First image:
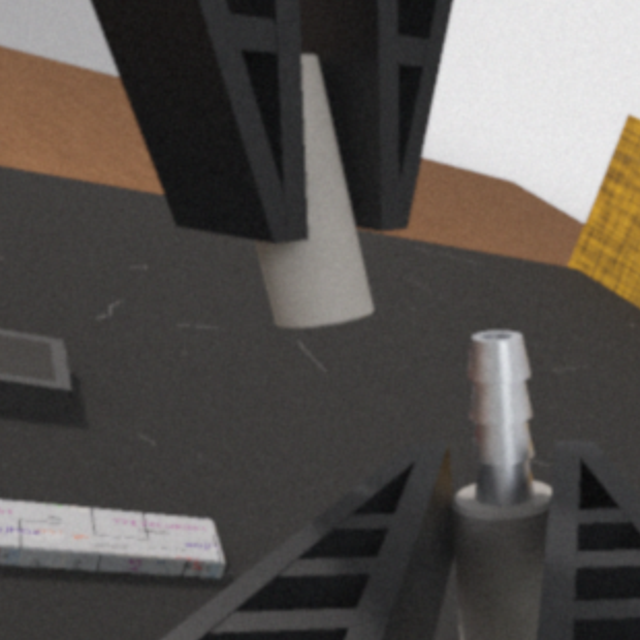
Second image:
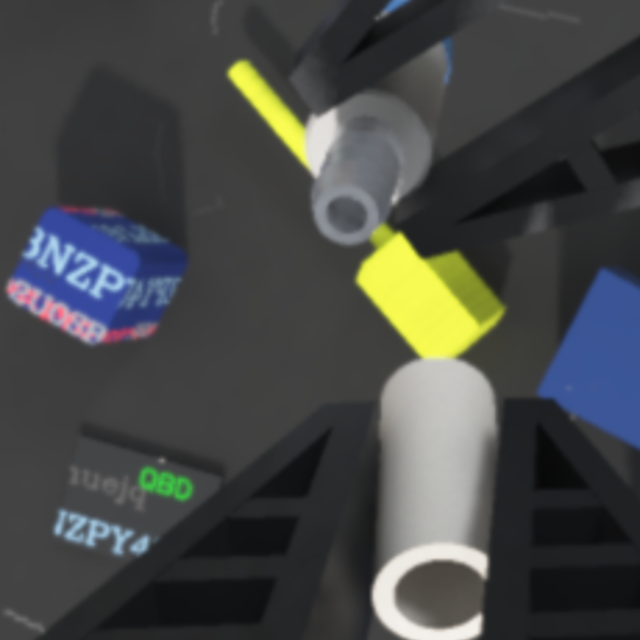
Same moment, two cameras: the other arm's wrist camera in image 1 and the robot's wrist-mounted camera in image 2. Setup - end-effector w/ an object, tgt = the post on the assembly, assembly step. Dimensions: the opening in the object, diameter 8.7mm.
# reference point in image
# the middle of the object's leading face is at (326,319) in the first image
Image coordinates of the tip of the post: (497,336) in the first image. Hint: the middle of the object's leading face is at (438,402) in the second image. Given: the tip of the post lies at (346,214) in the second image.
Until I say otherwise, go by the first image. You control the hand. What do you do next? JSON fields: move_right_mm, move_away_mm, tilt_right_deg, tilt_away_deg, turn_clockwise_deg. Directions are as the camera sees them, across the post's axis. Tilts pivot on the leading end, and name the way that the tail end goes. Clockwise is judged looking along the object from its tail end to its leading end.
{"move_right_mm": 21.3, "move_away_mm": -7.9, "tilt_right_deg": 7, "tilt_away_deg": -2, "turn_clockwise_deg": 0}
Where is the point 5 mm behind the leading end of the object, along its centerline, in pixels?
(317,281)
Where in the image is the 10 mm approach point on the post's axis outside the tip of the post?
(493,260)
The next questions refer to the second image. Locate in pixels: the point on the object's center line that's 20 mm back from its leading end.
(440,513)
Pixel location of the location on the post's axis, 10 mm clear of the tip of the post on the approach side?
(335,249)
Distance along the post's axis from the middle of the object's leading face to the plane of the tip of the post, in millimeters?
1.5 mm
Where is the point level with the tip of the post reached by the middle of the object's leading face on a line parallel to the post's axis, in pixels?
(438,396)
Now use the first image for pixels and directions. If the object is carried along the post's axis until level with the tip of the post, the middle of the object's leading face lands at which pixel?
(327,330)
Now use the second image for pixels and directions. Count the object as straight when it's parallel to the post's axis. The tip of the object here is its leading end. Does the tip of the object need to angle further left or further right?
Further right
